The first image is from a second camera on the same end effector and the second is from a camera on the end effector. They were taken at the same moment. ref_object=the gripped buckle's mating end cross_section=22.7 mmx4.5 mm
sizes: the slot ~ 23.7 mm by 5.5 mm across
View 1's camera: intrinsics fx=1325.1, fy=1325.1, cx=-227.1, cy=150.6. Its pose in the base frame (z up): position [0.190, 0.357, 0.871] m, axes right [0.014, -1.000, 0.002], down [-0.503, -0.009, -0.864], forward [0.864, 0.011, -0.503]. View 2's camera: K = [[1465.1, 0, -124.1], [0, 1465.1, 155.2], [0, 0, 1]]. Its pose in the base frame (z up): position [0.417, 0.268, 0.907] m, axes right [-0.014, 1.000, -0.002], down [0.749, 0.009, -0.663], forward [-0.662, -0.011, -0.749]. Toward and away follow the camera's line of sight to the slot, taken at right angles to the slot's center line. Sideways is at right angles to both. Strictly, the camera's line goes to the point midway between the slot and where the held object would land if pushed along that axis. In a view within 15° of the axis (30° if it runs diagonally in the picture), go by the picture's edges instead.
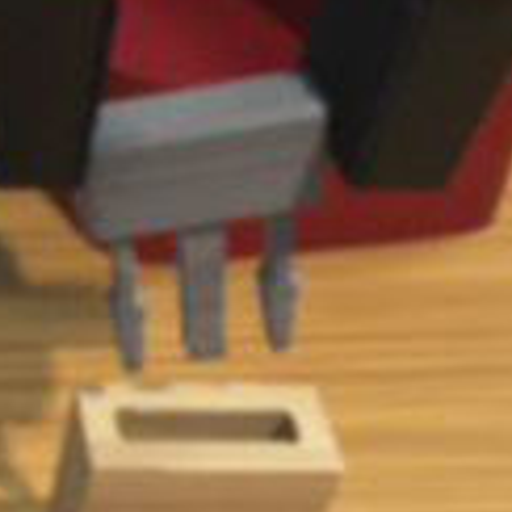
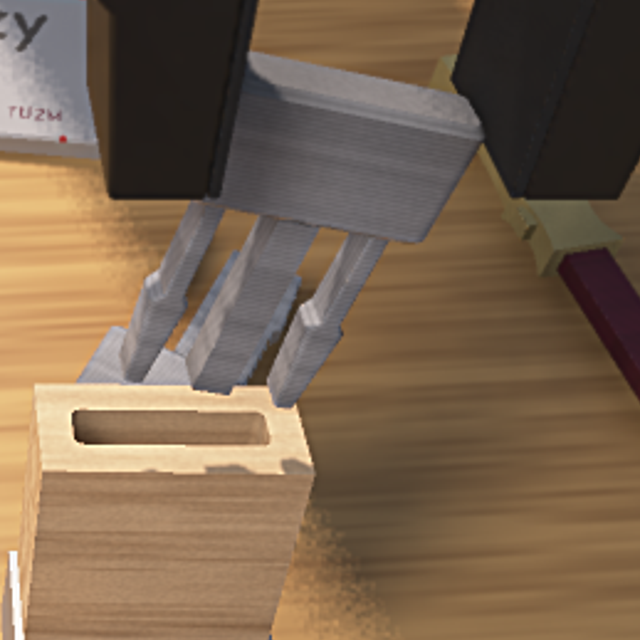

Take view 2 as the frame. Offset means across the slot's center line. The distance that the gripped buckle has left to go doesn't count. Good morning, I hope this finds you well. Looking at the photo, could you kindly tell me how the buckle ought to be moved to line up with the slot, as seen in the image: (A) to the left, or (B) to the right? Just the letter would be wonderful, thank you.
A
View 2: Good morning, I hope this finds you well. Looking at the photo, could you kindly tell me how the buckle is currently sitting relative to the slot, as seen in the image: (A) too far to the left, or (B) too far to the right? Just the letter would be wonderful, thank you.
B
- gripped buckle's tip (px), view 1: (203, 348)
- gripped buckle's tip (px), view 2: (205, 381)
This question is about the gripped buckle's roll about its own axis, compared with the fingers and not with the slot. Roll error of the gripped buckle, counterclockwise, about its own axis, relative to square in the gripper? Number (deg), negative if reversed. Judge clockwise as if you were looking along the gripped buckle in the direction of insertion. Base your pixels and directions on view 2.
0
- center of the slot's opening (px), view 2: (170, 427)
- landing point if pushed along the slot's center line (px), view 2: (191, 448)
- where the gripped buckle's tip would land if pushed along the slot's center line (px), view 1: (184, 406)
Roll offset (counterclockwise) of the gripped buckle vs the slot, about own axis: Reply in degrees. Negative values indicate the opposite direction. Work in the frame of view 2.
1
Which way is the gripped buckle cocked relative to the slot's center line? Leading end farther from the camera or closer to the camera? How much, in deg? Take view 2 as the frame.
closer, 6°
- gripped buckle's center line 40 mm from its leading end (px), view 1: (194, 117)
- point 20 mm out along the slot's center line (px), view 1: (241, 322)
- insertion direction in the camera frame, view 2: [0.00, 0.79, 0.62]
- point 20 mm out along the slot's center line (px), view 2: (192, 308)
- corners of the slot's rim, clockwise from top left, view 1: (112, 407), (291, 409), (303, 443), (119, 441)
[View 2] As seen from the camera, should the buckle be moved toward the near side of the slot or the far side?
far
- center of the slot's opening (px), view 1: (206, 425)
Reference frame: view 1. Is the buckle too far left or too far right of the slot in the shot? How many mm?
Left, 3.3 mm
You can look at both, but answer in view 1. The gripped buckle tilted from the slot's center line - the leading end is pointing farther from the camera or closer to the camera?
farther
